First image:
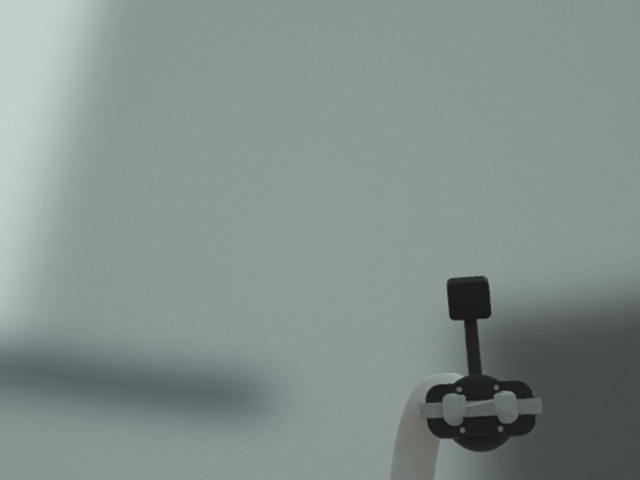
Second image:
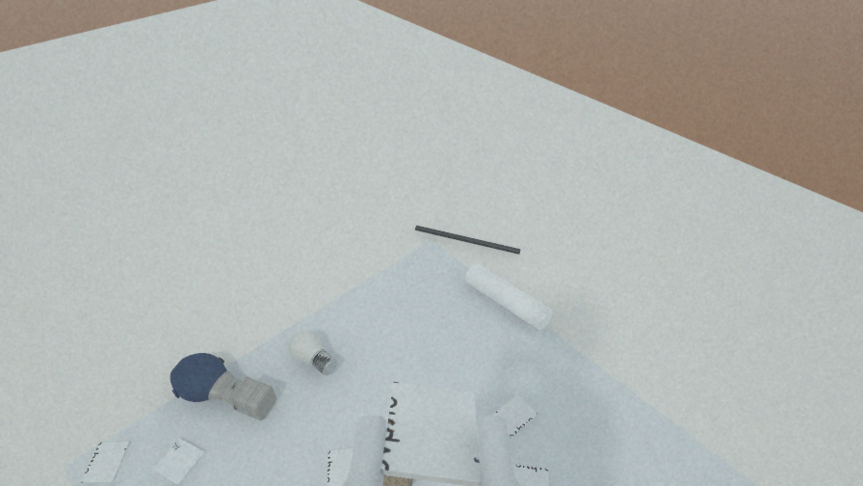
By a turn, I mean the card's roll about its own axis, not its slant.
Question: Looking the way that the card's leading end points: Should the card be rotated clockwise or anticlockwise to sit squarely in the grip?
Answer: anticlockwise
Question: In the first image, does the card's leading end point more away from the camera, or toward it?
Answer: toward
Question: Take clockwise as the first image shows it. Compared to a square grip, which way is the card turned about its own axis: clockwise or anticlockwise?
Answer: anticlockwise
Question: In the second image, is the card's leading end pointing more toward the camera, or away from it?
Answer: away
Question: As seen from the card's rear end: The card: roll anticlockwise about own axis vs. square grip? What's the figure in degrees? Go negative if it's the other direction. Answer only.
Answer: -8.4
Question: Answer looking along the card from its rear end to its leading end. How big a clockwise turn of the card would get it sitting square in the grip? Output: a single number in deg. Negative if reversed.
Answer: -8.4
